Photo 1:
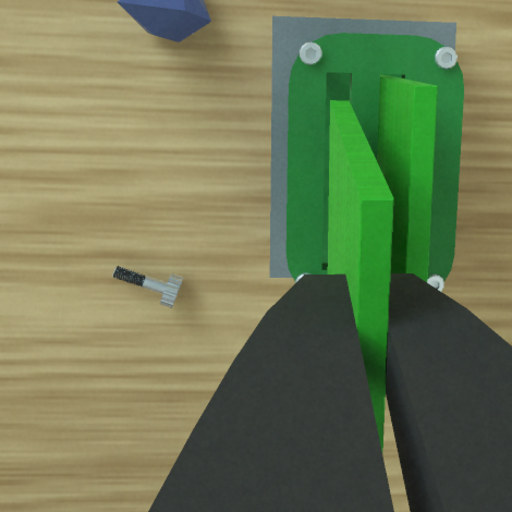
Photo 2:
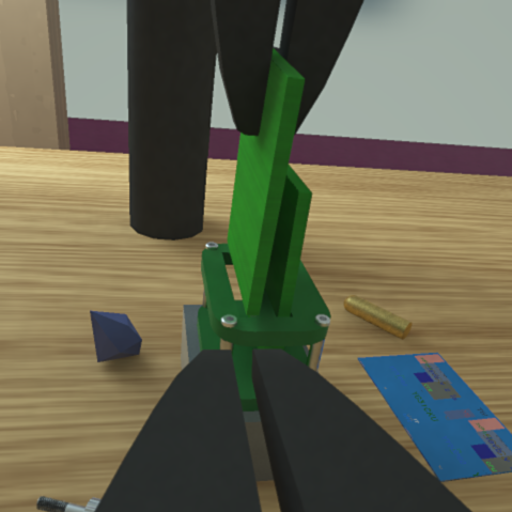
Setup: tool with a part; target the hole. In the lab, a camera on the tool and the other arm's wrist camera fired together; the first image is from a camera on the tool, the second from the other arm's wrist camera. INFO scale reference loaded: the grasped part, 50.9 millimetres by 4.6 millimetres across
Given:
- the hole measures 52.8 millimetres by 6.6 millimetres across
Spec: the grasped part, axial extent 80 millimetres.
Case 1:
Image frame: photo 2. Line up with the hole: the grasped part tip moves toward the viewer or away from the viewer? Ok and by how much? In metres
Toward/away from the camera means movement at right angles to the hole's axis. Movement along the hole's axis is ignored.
0.0053 m away
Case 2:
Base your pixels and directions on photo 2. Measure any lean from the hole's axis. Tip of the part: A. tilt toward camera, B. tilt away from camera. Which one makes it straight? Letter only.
A
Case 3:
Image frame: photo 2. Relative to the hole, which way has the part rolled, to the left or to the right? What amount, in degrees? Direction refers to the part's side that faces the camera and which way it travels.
1° right
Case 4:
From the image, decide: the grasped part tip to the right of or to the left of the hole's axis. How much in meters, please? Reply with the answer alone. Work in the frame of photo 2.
0.0012 m right
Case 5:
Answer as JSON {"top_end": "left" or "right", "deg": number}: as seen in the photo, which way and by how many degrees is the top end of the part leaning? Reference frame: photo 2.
{"top_end": "right", "deg": 2}
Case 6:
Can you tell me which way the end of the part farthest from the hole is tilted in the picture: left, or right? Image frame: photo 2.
Right
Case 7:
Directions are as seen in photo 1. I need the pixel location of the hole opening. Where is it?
(336, 173)
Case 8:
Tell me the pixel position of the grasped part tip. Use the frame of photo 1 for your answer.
(337, 198)
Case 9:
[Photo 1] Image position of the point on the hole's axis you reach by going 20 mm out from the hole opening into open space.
(341, 187)
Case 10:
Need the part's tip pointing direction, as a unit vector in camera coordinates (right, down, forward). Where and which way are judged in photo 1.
[-0.08, -0.28, 0.96]
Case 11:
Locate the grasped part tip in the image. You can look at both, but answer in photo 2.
(241, 274)
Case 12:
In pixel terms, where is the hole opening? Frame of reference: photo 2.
(237, 281)
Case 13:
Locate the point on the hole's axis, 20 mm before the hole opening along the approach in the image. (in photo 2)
(242, 237)
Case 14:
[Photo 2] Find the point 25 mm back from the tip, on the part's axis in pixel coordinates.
(249, 218)
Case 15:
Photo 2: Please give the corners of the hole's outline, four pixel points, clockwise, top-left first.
(221, 252), (235, 252), (256, 317), (239, 317)
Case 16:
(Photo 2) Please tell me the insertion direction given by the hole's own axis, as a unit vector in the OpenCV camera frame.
[-0.10, 0.86, 0.50]
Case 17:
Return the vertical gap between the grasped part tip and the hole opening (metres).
0.0062
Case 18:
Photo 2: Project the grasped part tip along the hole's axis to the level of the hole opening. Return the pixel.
(239, 287)
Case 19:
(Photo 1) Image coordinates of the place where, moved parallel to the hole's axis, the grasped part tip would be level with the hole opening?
(336, 194)
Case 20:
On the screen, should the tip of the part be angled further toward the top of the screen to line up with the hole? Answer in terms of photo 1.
No
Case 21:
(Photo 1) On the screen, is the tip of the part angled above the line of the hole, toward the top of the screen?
Yes
